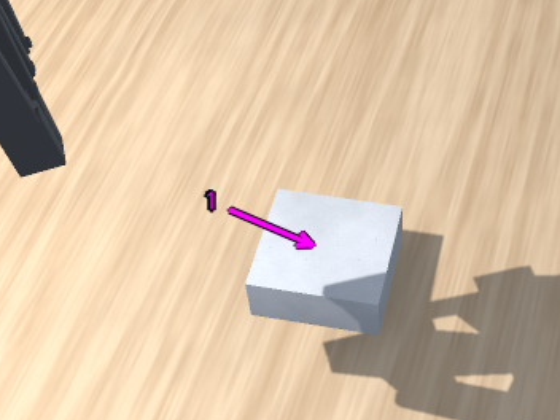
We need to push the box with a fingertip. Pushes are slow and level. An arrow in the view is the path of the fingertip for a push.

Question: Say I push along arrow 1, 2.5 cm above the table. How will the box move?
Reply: It slides along with almost no turn.
